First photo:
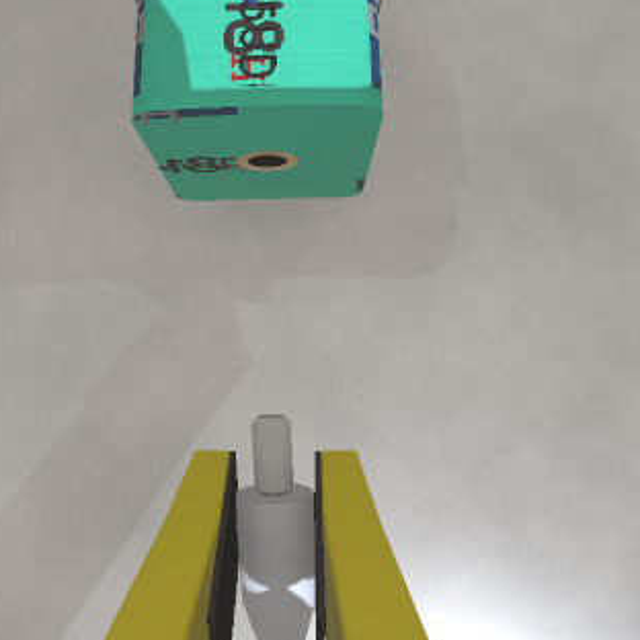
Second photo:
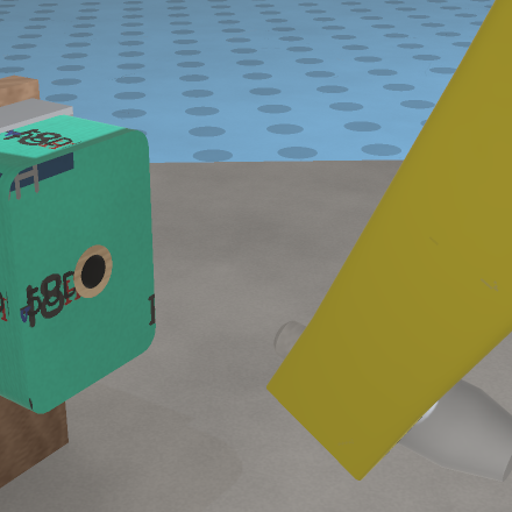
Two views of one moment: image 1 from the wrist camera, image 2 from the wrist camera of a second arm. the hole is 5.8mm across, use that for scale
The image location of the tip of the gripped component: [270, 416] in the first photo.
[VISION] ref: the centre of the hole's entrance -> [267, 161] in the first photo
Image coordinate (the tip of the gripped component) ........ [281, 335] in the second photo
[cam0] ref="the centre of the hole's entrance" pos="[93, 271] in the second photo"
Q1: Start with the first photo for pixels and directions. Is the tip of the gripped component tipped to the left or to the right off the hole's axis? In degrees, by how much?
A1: Left, 1°
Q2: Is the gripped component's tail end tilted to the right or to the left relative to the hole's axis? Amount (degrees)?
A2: Right, 1°
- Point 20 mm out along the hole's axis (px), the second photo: [189, 304]
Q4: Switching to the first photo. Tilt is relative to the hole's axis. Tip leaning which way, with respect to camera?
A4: Toward the camera.
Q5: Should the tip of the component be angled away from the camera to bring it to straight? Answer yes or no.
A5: yes
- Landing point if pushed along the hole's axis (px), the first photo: [267, 161]
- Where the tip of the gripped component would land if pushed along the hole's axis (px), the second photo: [93, 271]
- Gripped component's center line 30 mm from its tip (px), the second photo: [482, 438]
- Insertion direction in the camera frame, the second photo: [-0.79, -0.22, 0.57]
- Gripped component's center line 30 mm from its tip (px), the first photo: [280, 614]
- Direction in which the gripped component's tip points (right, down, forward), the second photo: [-0.79, -0.37, 0.49]
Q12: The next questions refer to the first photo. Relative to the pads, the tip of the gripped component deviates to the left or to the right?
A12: Left
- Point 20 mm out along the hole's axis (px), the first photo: [269, 298]
